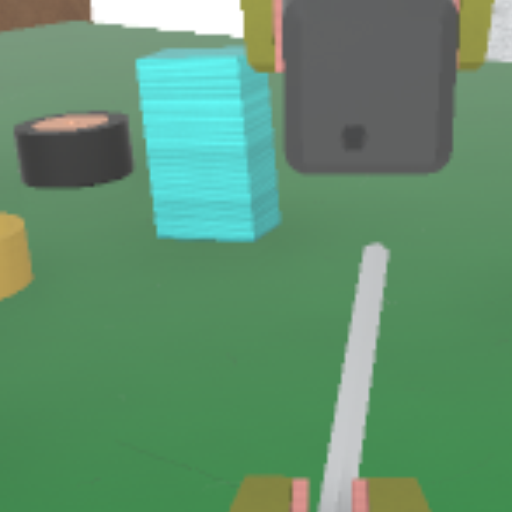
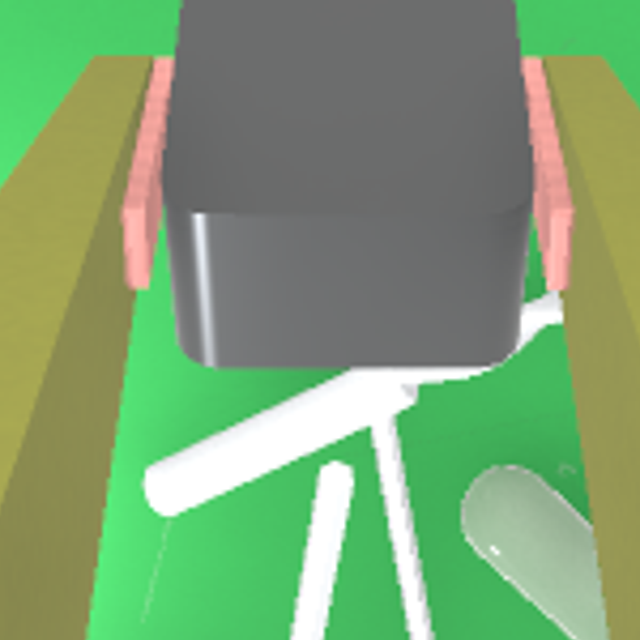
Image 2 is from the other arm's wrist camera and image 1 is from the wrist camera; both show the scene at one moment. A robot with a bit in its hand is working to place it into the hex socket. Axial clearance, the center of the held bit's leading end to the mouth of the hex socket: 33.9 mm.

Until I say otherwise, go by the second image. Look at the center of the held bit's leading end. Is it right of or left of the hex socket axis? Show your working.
Tip at (336, 474), hex socket at (320, 192)
Gap along the axis ≈ 33.9 mm
Pushed straight in, it lands at (335, 188)
Its miss has a component of 14.6 px right
Scale that way ≈ 14.14 px/mm
Offset = 14.6 / 14.14 = 1.0 mm
=> Right
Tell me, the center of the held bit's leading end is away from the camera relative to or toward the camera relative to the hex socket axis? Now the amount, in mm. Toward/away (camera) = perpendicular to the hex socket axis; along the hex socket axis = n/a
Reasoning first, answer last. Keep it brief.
The second image: tip at (336, 474), hex socket at (320, 192)
The first image: tip at (375, 254), hex socket at (354, 138)
Let g be the gap along the axis, d the offset away from the second image's camera, and s the offset to the right in the second image
s ≈ 1.0 mm
In the second image it looks 23.5 mm out along the axis: 0.7 g - 0.71 d = 23.5
In the first image it looks 12.5 mm out along the axis: 0.35 g + 0.93 d + 0.12 s = 12.5
Solving: g = 34.1 mm, d = 0.5 mm
=> Away, 0.5 mm
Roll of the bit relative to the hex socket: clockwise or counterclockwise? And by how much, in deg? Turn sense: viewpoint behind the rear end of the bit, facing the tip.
Can't tell exactly from this view: somewhere between 10° counterclockwise and 42° counterclockwise. I'd look again from closer, or from another side.
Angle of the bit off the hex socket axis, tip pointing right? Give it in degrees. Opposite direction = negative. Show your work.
Tip at (336, 474)
20 mm back along its center line: (312, 606)
If it were straight, that would be at (337, 605)
The difference has a component of 25.3 px left
At about 10.96 px/mm, that's 25.3 / 10.96 = 2.3 mm
Its rear end leans asin(2.3 / 20) = 7° that way, so its tip points right
=> 7
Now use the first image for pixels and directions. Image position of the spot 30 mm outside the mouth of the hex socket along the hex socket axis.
(364, 236)
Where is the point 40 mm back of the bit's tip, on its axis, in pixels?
(344, 455)
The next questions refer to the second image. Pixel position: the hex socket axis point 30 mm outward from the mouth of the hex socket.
(324, 450)
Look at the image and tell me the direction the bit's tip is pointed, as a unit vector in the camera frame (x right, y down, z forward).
[0.11, -0.77, -0.63]
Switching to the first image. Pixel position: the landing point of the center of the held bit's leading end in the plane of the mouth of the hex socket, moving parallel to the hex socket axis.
(362, 141)
